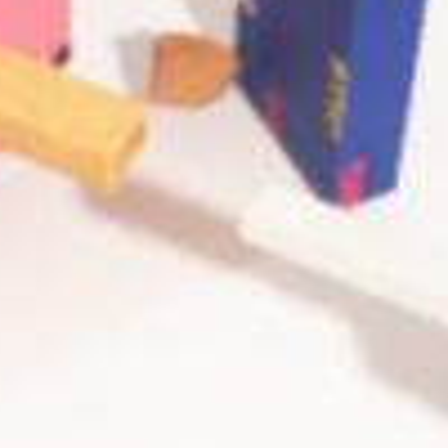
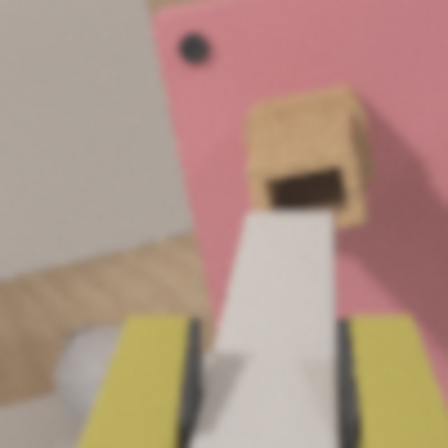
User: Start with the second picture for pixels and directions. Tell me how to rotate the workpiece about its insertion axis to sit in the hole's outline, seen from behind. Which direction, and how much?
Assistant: Counterclockwise, 12 degrees
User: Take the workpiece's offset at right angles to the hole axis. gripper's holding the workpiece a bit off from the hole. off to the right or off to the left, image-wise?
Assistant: to the left
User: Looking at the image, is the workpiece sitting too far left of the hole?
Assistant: Yes
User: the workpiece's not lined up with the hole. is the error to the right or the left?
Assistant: to the left
